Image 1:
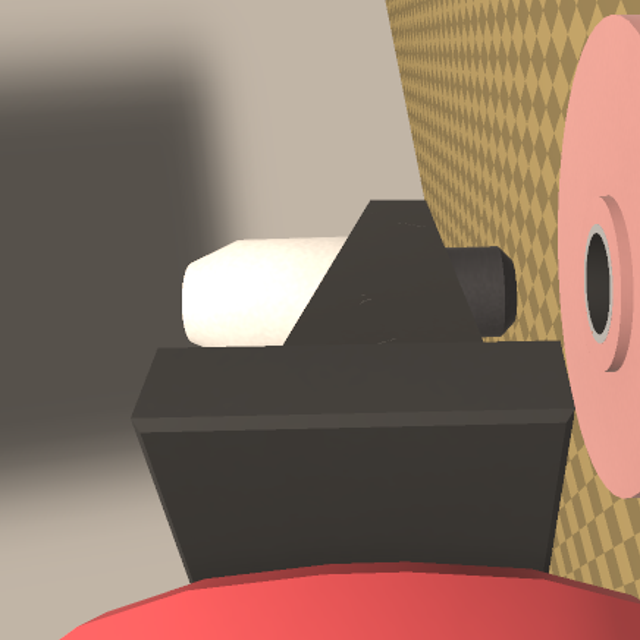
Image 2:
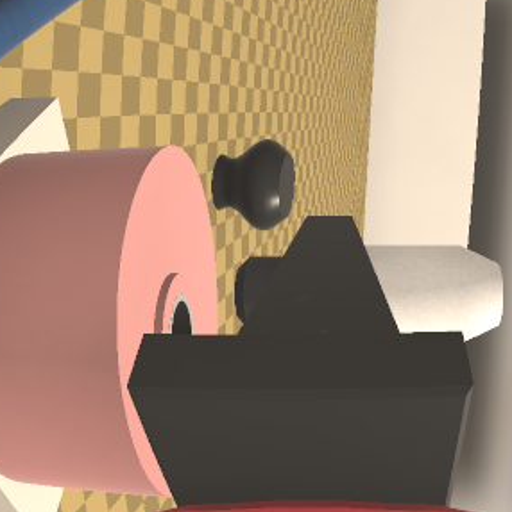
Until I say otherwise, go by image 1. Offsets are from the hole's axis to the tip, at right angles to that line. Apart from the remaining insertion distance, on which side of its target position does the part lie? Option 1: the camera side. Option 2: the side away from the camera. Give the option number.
2

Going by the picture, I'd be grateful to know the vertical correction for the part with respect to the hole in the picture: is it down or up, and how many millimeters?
Up, 0.8 mm
